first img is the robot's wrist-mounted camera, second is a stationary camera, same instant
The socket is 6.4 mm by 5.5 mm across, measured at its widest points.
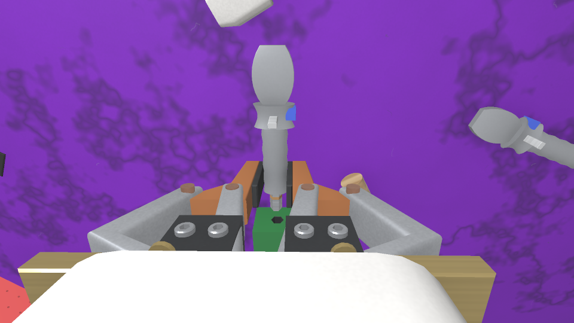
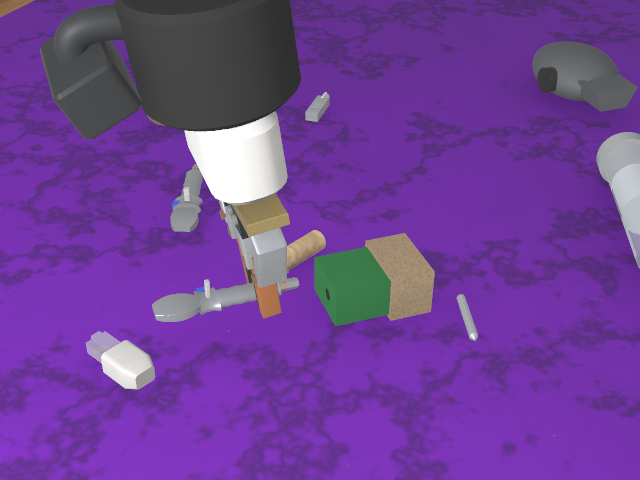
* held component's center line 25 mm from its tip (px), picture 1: [275, 161]
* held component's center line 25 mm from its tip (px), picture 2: [249, 292]
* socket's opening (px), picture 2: [327, 294]
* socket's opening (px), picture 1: [277, 219]
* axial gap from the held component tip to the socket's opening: 16 mm
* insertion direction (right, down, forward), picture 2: [0.94, -0.18, 0.28]
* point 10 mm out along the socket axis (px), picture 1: [277, 204]
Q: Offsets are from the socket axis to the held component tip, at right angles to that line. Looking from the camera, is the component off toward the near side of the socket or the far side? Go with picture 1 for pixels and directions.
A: Near side
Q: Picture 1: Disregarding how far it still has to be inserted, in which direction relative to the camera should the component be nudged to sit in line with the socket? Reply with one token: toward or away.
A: away
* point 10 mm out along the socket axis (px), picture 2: [308, 298]
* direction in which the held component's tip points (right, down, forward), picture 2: [0.94, -0.19, 0.27]
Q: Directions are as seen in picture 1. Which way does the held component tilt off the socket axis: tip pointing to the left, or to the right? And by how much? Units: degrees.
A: 0°
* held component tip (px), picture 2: [297, 282]
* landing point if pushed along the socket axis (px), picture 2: [327, 276]
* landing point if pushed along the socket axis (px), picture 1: [277, 234]
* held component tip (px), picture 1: [276, 208]
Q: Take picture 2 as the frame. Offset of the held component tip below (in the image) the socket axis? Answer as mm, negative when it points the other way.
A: -9
